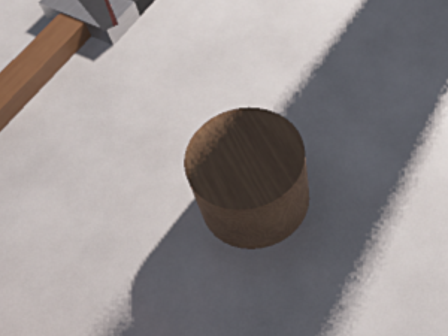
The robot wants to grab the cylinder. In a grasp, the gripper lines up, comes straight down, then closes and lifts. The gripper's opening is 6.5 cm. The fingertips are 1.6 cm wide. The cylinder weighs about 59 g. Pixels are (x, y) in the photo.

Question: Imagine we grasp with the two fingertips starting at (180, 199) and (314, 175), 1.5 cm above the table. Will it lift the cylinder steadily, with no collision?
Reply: Yes
